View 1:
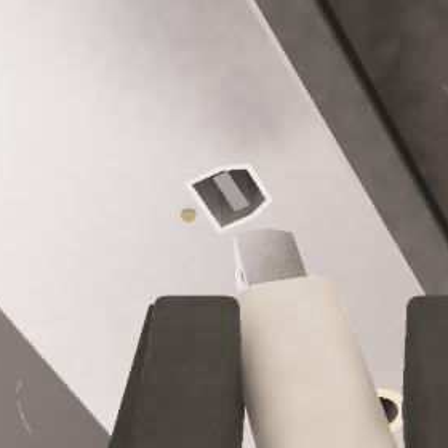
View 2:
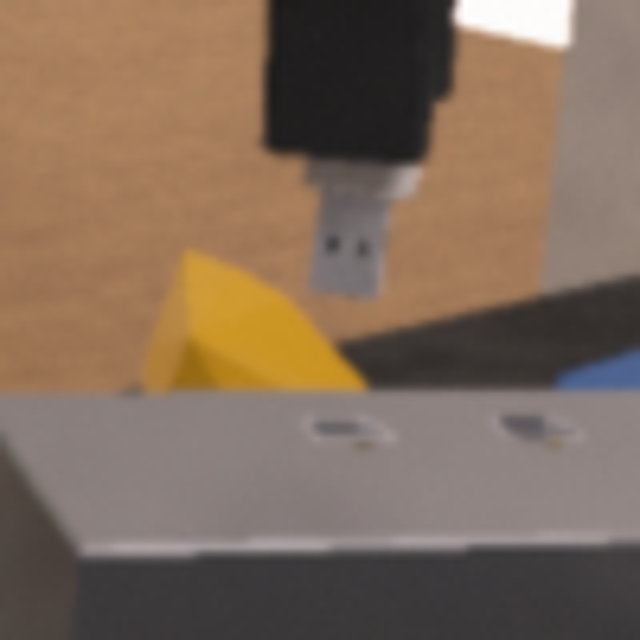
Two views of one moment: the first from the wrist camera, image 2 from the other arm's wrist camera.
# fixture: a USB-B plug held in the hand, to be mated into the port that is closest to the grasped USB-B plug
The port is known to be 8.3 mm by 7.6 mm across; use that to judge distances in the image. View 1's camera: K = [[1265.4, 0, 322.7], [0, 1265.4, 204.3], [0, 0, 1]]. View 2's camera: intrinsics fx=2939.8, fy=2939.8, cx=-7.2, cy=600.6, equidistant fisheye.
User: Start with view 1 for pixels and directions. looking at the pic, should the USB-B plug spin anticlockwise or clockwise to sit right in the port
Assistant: anticlockwise
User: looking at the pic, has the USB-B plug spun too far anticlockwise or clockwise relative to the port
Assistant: clockwise
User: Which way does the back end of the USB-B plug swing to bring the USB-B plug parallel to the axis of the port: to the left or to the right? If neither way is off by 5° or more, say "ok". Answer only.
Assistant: Left
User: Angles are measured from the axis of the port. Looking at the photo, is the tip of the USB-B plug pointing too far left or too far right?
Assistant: It's pointing too far left.
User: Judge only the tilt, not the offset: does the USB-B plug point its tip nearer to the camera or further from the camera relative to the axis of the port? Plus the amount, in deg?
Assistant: Nearer, 2°
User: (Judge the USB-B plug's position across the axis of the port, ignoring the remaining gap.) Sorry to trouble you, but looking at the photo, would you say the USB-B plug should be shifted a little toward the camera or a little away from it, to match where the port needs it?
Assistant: away
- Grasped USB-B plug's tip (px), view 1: x=263, y=252
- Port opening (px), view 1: x=231, y=195
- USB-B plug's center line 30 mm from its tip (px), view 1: x=319, y=432
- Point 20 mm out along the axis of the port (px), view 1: x=235, y=291
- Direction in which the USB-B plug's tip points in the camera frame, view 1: [-0.23, -0.60, 0.76]
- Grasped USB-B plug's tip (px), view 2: x=344, y=293
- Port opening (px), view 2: x=345, y=429
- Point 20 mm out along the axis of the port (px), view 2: x=360, y=262
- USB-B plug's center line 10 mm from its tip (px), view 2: x=356, y=207
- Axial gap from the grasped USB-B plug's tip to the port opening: 0.015 m
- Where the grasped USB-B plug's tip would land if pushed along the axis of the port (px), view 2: x=333, y=418
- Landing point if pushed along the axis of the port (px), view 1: x=257, y=182
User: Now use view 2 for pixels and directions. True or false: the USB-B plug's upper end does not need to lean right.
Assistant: true
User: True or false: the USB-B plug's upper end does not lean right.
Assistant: false
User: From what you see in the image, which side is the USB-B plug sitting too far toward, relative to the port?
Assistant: The left
